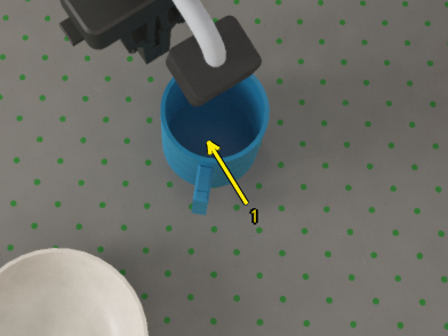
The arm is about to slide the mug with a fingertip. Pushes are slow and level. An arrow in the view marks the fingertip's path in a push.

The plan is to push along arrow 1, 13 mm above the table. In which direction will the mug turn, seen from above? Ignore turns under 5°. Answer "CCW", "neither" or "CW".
neither
